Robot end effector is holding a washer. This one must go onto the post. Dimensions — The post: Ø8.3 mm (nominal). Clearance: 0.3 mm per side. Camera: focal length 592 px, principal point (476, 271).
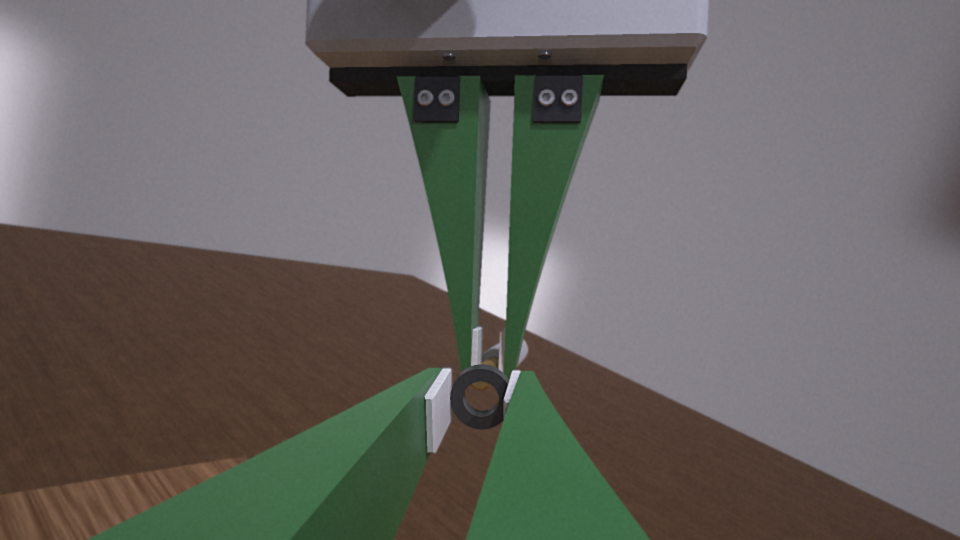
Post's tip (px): (480, 378)
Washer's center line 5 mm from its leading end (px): (480, 399)
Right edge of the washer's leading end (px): (512, 393)
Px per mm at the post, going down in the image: 2.9
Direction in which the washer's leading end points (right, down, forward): [0.08, -0.08, 0.99]
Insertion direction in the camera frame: [0.15, 0.05, 0.99]
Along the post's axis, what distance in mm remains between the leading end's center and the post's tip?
Hard to tell when looking along the axis: probably 34 to 56 mm. A look from the side would settle it.
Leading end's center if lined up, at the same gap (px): (449, 404)
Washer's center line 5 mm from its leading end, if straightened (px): (479, 396)
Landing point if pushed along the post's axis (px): (504, 370)
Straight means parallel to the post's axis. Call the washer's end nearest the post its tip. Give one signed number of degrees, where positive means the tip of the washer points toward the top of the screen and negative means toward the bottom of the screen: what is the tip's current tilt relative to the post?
7.8
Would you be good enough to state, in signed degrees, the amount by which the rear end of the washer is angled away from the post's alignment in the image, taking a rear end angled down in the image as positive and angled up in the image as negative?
+7.8°
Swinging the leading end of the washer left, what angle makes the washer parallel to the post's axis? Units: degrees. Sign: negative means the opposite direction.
-4.0
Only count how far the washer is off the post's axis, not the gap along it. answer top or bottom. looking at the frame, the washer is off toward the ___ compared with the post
top
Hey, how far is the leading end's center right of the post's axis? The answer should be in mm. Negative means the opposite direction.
8
